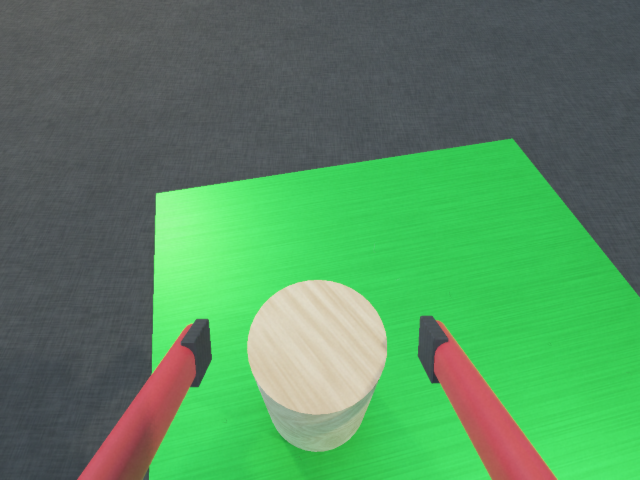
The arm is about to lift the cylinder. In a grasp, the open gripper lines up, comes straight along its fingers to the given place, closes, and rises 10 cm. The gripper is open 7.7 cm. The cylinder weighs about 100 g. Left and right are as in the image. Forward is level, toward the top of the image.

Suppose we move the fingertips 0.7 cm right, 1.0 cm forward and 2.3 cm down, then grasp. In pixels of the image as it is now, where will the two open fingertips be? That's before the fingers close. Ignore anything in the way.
(242, 337) and (419, 335)

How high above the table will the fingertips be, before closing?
5.9 cm

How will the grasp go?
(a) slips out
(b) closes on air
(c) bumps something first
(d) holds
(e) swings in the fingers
d
